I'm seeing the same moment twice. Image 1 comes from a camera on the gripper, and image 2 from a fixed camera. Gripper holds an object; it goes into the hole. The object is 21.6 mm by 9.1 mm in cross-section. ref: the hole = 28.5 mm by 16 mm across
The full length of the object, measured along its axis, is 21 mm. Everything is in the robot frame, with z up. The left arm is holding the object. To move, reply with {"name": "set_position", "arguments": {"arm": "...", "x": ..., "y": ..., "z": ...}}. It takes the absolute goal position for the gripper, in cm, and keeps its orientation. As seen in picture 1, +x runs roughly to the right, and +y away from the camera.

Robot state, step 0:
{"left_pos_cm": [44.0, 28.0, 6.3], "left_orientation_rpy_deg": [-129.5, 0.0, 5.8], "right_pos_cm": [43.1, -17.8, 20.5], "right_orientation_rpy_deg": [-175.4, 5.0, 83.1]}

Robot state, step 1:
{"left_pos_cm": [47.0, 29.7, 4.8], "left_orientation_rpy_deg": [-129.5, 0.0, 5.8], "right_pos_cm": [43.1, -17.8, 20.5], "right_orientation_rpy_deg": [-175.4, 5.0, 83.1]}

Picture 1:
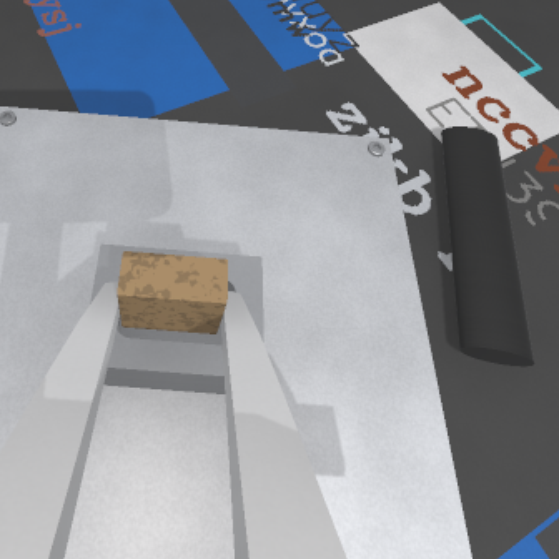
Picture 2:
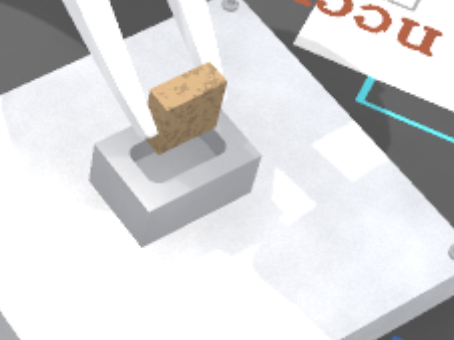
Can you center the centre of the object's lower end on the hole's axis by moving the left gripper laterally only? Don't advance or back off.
{"name": "set_position", "arguments": {"arm": "left", "x": 47.1, "y": 30.0, "z": 4.8}}

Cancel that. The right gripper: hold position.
{"name": "set_position", "arguments": {"arm": "right", "x": 43.1, "y": -17.8, "z": 20.5}}
